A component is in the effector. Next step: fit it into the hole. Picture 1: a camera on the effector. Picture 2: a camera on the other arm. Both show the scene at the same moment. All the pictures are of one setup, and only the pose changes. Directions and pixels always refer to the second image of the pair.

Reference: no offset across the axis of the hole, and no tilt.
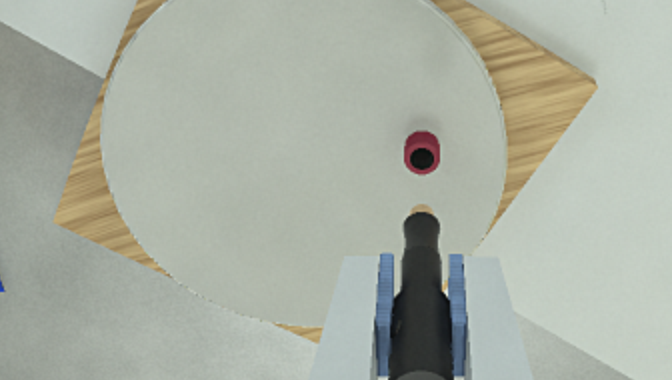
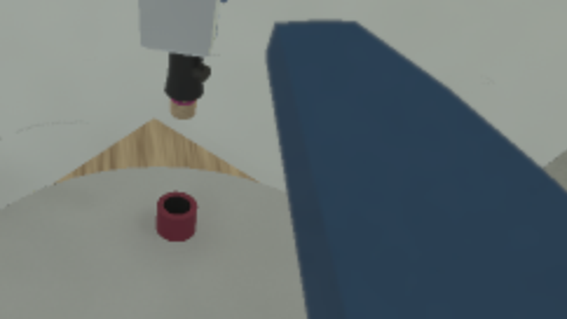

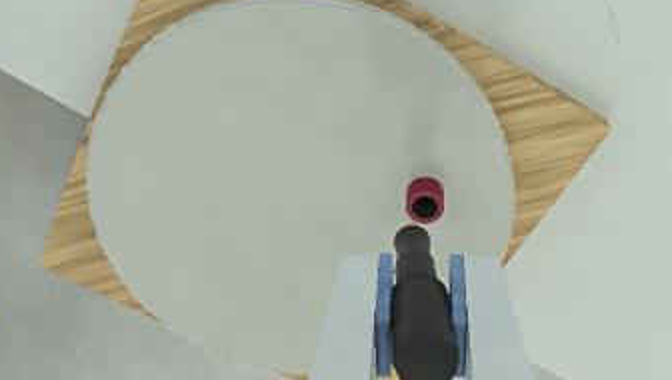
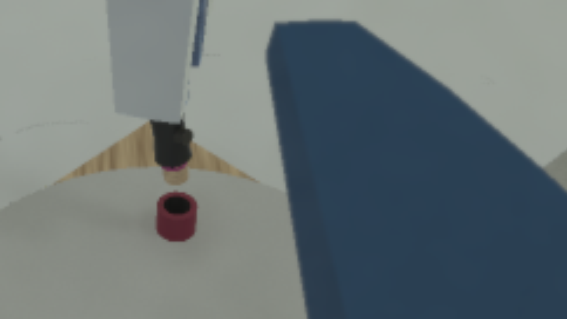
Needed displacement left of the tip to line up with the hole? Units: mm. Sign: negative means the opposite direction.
-0.4
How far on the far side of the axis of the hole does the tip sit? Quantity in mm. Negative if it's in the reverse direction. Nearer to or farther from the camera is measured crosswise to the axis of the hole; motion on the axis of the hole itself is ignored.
-2.6
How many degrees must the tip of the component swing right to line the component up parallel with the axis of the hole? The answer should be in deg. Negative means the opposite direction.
-10
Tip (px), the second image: [176, 178]
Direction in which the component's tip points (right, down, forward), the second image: [0.19, 0.83, 0.52]
